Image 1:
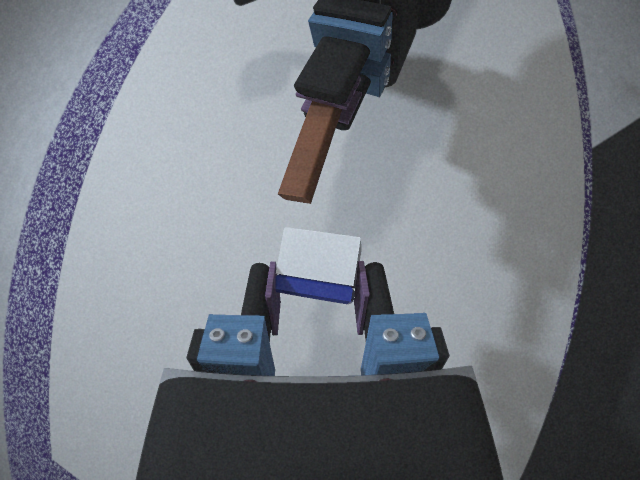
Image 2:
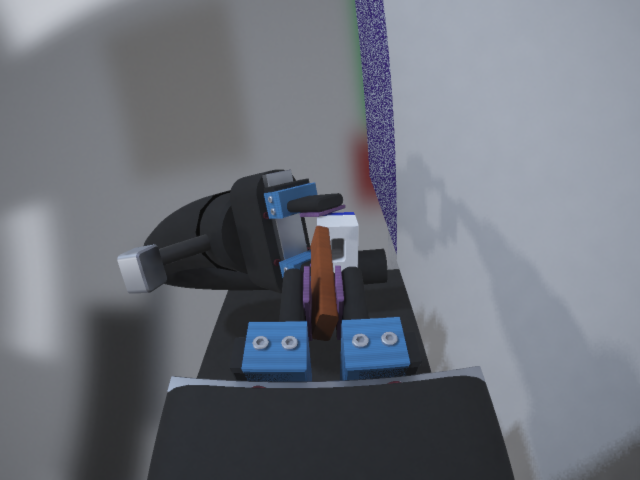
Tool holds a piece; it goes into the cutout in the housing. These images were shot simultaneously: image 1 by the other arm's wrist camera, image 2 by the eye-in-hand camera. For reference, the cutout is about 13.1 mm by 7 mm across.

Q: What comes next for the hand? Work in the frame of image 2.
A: Tilt the piece's back end 7° toward the viewer, pivoting on its leading end. Roll it 16° anticlockwise, as seen from its back end. Move the piece 8.8 mm to the right and 13.4 mm away from the viewer. Then guide it straight in.
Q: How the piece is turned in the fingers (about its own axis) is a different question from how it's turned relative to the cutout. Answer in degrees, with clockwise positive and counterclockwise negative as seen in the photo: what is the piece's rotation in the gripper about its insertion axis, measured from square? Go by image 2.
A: +16°
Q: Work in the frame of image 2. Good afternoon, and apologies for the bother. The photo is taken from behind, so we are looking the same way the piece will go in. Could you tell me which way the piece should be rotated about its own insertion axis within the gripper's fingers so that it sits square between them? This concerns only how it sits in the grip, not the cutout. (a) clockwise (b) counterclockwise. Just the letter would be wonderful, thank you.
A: b
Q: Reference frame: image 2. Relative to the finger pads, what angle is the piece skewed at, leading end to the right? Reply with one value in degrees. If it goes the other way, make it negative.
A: -1
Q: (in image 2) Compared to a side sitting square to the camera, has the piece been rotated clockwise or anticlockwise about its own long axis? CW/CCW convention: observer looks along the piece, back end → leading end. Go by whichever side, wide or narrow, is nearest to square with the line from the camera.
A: Clockwise
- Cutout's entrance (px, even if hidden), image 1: (325, 237)
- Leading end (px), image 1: (294, 198)
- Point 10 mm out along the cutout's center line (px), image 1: (329, 213)
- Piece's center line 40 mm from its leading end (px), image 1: (324, 111)
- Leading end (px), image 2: (319, 237)
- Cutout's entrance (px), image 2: (338, 250)
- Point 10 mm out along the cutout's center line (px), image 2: (339, 258)
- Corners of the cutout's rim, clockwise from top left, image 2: (331, 239), (344, 239), (344, 260), (331, 261)
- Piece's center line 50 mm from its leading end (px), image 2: (323, 305)
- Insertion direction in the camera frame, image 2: [-0.01, -0.39, 0.92]
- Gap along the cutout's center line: 11.5 mm
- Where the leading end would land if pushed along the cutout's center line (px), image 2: (319, 228)
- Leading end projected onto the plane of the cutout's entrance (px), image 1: (288, 228)
